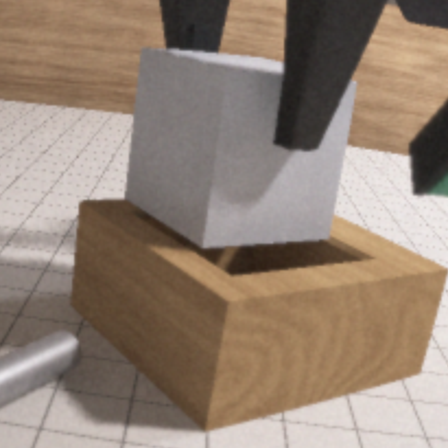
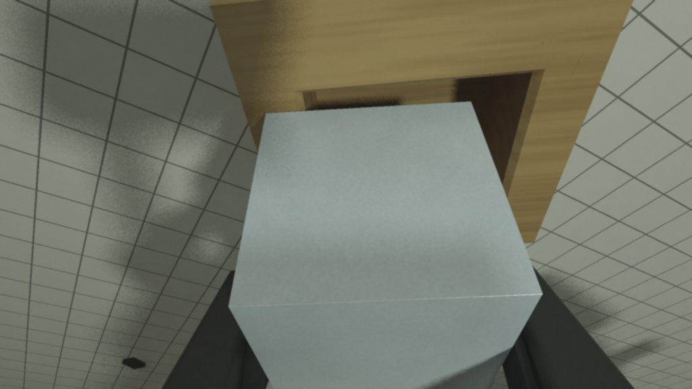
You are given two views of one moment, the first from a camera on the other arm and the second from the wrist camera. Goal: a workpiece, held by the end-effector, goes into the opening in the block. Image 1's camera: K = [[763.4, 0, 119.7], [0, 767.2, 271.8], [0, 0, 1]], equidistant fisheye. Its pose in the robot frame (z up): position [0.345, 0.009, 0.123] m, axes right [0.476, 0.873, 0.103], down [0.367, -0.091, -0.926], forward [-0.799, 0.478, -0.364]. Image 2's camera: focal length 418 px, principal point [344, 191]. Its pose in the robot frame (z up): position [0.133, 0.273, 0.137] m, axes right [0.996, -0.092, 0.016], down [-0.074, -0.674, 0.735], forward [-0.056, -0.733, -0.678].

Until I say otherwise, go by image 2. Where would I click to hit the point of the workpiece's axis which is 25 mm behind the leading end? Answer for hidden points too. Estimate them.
[373, 243]
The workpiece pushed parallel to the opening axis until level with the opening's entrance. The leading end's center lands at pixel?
[369, 176]
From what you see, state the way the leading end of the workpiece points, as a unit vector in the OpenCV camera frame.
[-0.01, -0.73, 0.68]
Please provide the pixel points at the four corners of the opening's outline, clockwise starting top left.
[301, 96], [534, 76], [494, 222], [329, 233]
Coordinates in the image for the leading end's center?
[369, 179]
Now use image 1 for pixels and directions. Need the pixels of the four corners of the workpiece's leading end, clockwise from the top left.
[124, 198], [241, 194], [328, 239], [202, 248]
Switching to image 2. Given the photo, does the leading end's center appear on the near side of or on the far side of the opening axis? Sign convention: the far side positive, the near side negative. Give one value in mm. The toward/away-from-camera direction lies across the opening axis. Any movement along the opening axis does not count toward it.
0
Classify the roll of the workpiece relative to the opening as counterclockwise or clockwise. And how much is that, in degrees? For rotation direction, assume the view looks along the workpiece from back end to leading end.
2° clockwise
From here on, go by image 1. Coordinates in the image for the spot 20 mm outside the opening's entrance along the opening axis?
[259, 179]
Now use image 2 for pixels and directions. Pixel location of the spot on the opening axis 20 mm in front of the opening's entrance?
[422, 218]
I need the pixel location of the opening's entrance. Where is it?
[413, 169]
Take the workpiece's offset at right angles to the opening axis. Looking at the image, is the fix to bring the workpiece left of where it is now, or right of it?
The fix is to bring it right.
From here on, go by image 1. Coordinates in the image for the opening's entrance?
[250, 233]
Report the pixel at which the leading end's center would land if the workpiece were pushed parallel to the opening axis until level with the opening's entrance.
[224, 221]
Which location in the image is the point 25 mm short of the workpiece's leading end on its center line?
[234, 151]
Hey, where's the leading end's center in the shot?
[224, 218]
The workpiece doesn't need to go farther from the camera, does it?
No, it doesn't.
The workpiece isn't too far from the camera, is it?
Yes, it is.
